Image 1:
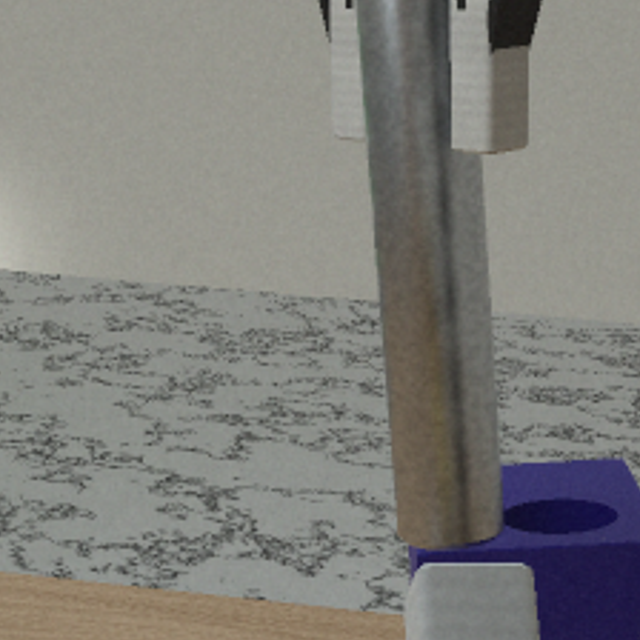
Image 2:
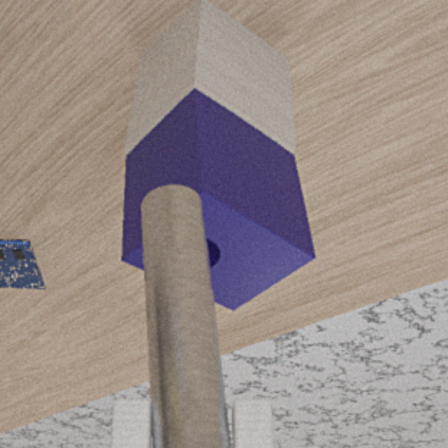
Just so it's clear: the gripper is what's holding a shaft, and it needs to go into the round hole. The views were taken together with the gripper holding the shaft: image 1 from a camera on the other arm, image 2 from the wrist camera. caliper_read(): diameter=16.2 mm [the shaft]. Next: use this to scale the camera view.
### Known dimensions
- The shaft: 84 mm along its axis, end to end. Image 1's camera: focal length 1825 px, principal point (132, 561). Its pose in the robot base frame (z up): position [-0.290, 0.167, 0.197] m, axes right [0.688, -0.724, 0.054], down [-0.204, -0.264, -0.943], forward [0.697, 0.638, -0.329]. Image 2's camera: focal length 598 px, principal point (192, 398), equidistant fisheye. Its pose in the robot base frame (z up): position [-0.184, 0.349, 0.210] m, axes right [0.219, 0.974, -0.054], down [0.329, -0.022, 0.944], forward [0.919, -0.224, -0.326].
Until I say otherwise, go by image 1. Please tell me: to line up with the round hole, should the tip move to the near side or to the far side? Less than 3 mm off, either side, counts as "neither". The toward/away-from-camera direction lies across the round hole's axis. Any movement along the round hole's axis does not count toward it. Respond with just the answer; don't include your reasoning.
far side

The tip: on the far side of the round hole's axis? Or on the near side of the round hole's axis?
near side

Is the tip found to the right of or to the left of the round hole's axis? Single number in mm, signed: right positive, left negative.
-16.7

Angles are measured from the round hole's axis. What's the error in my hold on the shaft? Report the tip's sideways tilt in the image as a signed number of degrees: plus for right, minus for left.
2°

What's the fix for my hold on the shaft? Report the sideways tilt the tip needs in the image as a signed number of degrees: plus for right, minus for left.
-2°

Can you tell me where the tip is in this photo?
(451, 536)

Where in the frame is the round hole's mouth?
(558, 516)

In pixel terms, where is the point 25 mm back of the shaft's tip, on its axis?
(440, 375)

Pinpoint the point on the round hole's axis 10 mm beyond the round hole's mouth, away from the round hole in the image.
(557, 457)

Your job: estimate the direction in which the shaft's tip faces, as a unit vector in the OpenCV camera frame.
[0.12, 0.95, 0.29]

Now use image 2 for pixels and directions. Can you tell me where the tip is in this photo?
(171, 203)

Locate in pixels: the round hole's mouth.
(190, 255)

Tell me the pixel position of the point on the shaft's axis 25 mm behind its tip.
(177, 276)

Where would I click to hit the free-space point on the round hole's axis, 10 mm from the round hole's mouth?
(191, 281)

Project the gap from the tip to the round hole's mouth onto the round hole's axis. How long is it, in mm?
4.7 mm

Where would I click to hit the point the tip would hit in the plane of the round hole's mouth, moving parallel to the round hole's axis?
(171, 191)

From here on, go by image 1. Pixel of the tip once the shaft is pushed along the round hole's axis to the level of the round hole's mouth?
(452, 565)

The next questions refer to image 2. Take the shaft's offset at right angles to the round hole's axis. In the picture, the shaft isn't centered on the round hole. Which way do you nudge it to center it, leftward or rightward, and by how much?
Rightward, 4.8 mm

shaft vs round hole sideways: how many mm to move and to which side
4.8 mm, right
